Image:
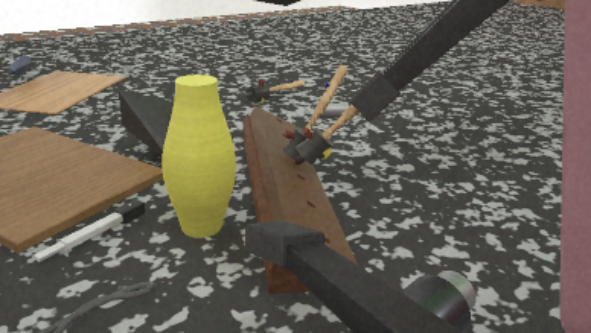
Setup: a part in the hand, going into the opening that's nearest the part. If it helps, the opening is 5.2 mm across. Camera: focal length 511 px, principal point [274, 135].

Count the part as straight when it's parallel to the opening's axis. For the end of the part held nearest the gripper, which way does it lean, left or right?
right
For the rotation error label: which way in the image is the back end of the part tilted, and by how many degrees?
Right, 15.7°
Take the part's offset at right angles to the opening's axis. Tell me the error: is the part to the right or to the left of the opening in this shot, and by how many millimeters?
To the left, 6.2 millimeters
